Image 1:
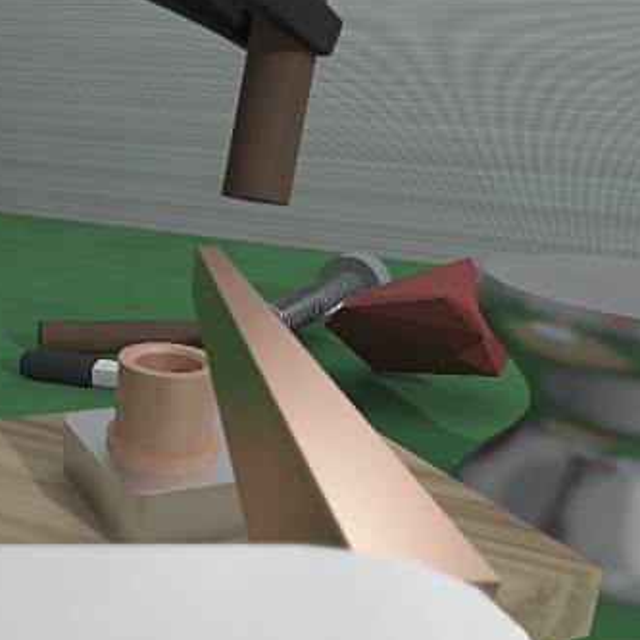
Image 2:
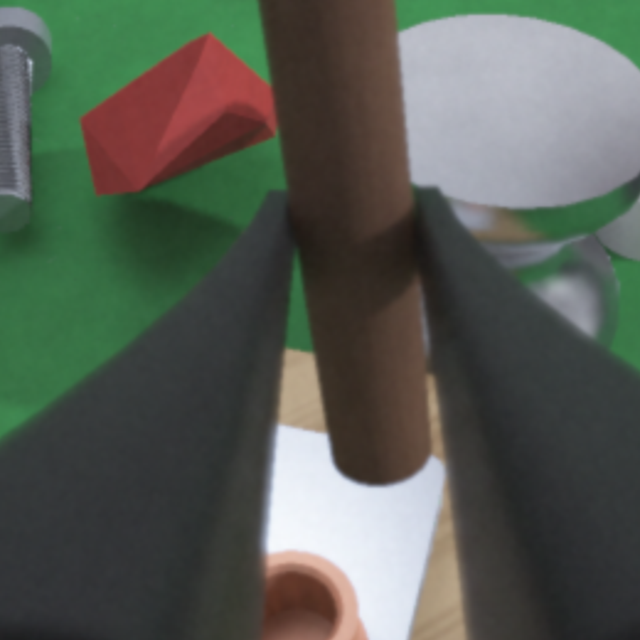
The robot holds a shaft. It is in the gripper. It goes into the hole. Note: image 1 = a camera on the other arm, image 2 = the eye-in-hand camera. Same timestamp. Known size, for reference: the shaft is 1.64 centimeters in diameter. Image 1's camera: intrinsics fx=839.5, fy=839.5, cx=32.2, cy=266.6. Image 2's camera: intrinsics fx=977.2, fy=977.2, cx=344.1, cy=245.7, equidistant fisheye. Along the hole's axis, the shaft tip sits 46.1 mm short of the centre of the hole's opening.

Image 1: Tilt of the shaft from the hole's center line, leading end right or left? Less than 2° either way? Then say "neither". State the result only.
left

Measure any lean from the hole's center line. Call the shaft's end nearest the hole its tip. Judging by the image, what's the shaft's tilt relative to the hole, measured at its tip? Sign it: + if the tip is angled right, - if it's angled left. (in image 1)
-5°

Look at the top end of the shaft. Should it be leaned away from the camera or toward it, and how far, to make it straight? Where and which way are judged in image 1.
Toward the camera, 12 degrees

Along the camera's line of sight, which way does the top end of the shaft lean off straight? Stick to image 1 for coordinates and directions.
Away from the camera

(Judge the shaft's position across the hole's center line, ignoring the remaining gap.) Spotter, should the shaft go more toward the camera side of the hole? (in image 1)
No

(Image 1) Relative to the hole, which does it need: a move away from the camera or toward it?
away
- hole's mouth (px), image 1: (168, 359)
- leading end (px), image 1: (254, 200)
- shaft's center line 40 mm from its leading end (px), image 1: (284, 38)
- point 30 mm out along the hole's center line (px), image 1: (176, 251)
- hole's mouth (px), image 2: (289, 610)
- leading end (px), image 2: (381, 450)
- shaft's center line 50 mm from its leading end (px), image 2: (348, 178)
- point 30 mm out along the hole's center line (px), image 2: (277, 541)
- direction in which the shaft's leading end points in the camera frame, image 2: [0.11, 0.84, 0.54]
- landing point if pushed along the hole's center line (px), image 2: (379, 573)
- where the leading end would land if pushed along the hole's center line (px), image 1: (237, 375)
